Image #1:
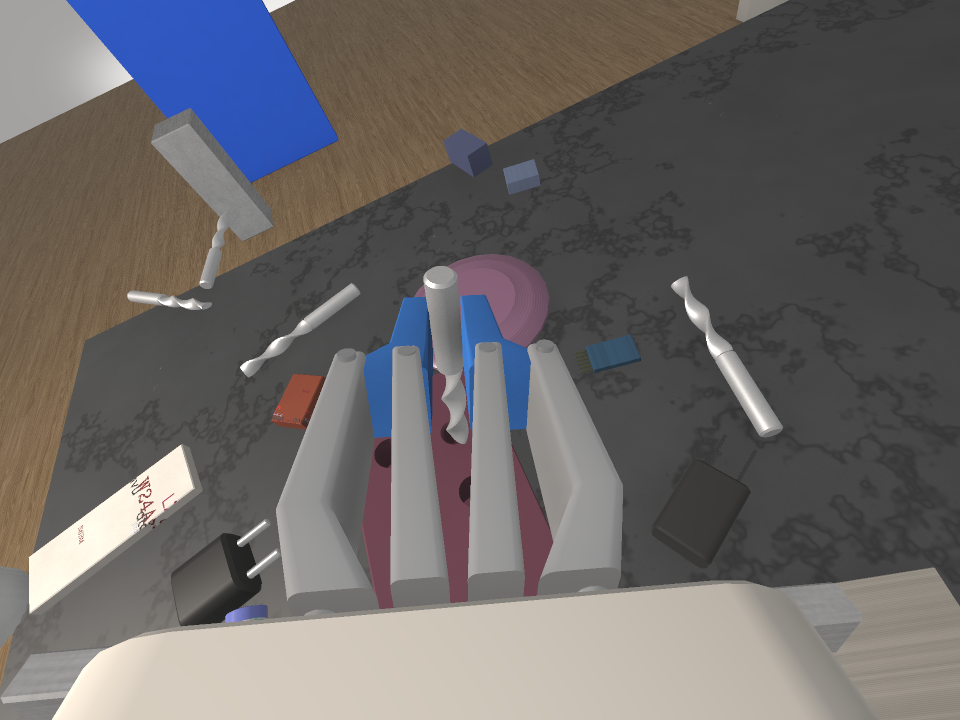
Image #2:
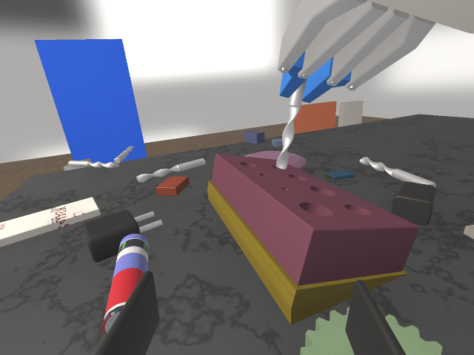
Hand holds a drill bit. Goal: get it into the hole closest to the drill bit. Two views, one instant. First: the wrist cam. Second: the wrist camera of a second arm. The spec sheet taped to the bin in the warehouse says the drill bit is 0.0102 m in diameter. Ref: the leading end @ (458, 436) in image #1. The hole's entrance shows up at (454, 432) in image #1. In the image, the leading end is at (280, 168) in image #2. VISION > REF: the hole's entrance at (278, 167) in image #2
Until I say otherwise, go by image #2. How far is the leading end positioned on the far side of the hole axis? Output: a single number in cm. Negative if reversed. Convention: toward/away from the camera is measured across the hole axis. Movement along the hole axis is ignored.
-0.2

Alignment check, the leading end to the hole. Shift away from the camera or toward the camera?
away

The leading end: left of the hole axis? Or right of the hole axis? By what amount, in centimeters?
right, 0.3 cm

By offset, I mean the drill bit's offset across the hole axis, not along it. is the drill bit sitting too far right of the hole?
yes

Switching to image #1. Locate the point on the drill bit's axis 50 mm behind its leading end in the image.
(451, 372)

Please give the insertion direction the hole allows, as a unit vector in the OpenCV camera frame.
[0.01, 0.62, 0.79]

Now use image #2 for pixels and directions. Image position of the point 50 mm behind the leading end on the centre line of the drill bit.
(293, 111)

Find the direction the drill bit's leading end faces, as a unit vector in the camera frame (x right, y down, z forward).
[-0.17, 0.95, 0.25]

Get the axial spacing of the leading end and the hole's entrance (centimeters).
0.0 cm

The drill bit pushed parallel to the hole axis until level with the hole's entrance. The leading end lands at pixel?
(280, 168)

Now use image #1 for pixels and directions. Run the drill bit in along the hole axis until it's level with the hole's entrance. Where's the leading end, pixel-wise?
(458, 436)
